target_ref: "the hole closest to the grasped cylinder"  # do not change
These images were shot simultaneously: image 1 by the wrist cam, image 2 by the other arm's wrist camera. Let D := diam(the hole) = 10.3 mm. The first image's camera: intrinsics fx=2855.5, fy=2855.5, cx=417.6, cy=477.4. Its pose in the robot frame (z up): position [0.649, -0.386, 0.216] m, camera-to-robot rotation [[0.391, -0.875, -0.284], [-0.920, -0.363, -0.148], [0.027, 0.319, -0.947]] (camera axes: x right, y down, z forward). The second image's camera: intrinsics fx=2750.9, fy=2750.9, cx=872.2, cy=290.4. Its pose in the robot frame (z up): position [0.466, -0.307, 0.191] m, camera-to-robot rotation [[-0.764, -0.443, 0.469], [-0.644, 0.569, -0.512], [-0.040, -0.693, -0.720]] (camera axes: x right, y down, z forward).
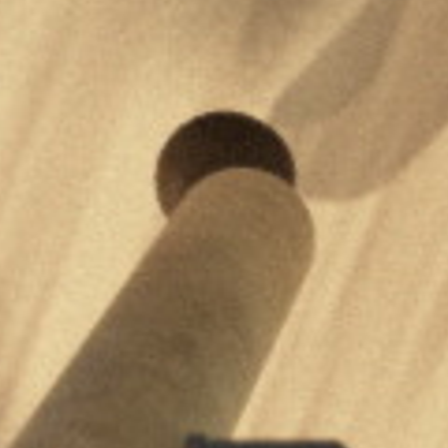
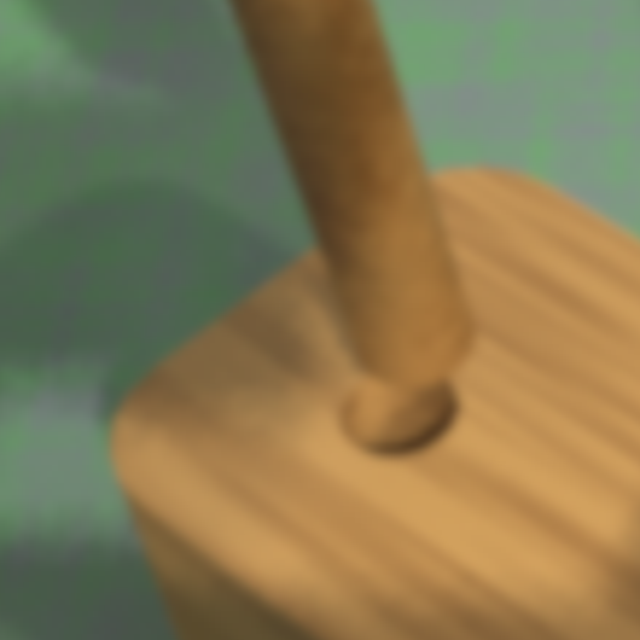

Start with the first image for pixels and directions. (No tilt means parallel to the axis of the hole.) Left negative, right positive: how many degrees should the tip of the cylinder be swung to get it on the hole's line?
-6°
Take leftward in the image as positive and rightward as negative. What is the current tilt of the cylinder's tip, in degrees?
-6°
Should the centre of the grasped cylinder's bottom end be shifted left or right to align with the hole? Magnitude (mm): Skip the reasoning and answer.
1.7 mm left
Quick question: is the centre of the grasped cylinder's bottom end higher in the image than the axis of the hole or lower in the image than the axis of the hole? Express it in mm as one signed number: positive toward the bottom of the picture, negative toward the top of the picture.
2.3
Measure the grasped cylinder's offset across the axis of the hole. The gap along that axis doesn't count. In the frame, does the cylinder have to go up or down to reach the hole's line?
It has to go up in the frame.
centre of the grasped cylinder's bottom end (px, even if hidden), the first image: (246, 235)
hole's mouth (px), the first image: (225, 180)
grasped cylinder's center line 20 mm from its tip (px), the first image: (203, 309)
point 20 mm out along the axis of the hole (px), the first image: (214, 248)
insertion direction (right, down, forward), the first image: [-0.03, -0.32, 0.95]
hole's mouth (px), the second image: (399, 411)
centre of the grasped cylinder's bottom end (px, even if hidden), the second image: (419, 349)
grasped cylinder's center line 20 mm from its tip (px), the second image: (368, 197)
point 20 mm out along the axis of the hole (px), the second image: (359, 247)
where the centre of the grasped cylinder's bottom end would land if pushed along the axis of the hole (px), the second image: (432, 402)
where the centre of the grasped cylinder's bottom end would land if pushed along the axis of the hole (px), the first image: (249, 212)
